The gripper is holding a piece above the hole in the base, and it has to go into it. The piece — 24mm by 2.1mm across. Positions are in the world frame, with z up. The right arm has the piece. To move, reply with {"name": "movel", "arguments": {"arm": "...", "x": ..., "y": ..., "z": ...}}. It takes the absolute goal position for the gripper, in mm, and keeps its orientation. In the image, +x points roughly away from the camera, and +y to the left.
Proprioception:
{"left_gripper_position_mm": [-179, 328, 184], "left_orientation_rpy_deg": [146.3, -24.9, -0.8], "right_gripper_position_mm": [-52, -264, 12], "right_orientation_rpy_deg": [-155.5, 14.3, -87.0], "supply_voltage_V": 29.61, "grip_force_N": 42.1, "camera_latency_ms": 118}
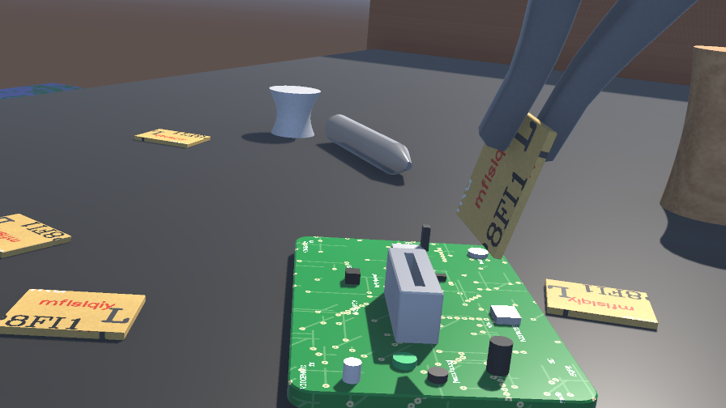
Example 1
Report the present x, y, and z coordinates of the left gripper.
[-179, 328, 184]
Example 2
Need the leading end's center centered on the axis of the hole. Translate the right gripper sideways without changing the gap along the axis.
{"name": "movel", "arguments": {"arm": "right", "x": -36, "y": -252, "z": 12}}
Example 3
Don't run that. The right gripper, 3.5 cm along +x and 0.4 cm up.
{"name": "movel", "arguments": {"arm": "right", "x": -17, "y": -264, "z": 16}}
